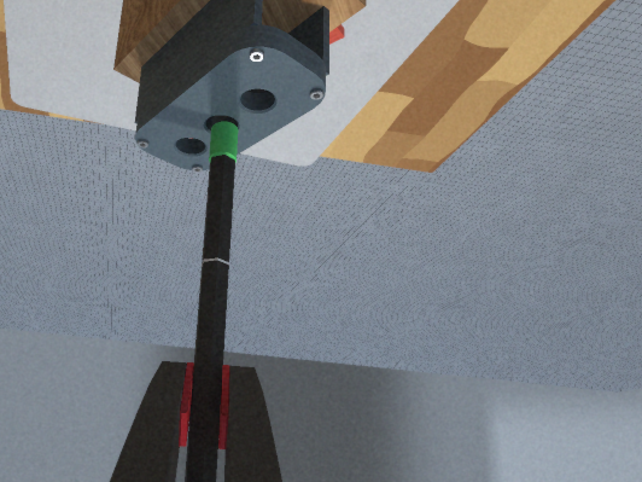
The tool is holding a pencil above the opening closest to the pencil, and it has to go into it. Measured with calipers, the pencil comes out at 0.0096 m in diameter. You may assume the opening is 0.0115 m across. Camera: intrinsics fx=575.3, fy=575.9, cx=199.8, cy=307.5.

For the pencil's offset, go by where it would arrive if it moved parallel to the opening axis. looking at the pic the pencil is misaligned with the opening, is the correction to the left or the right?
to the left

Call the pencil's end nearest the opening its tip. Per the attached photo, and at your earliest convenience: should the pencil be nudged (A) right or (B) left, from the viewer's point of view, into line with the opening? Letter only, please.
B

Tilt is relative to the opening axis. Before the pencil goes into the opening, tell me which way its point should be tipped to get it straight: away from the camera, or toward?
Toward

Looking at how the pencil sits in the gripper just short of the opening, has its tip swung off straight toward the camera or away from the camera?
Its tip has swung 4° away from the camera.
